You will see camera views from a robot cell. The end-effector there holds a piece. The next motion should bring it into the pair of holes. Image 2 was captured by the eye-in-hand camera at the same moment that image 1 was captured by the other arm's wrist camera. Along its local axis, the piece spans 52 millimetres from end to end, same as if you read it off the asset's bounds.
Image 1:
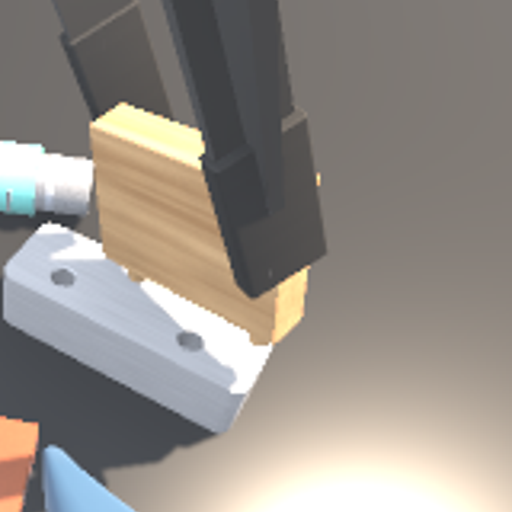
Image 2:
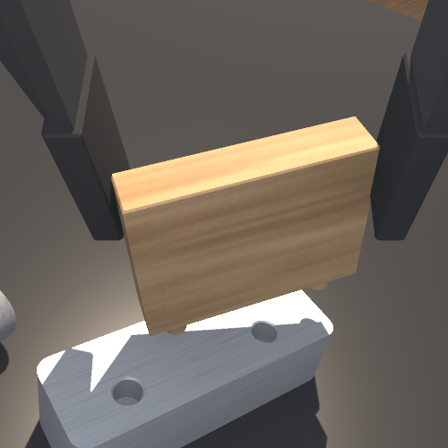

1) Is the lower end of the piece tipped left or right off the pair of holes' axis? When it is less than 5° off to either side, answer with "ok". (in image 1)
right
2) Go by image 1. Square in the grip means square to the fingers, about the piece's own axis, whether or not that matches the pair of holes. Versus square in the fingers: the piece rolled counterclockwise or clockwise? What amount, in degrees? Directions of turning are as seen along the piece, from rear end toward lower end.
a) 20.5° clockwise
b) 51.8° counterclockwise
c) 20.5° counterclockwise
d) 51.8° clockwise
c
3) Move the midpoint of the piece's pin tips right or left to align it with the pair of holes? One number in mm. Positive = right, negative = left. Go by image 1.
-19
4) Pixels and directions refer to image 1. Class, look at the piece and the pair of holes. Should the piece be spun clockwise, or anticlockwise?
anticlockwise
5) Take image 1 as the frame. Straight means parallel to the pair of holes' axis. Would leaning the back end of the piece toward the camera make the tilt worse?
No
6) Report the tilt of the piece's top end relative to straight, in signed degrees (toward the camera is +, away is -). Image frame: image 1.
-3.4°
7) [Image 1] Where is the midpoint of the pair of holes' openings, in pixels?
(125, 307)
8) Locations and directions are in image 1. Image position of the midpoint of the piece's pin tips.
(195, 307)
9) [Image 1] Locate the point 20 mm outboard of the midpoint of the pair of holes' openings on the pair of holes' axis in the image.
(135, 260)
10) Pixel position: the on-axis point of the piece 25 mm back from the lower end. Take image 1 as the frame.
(195, 237)
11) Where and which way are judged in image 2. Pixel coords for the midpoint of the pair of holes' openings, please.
(201, 358)
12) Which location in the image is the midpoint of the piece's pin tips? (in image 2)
(248, 303)
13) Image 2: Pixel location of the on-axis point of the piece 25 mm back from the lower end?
(248, 243)
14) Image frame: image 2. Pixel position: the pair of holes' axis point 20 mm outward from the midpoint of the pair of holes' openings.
(212, 306)
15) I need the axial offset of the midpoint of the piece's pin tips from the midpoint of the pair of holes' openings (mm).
6
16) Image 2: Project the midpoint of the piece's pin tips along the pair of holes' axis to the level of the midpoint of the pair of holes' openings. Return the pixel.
(244, 319)
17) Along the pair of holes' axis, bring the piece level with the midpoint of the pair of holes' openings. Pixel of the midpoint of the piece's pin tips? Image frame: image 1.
(191, 321)
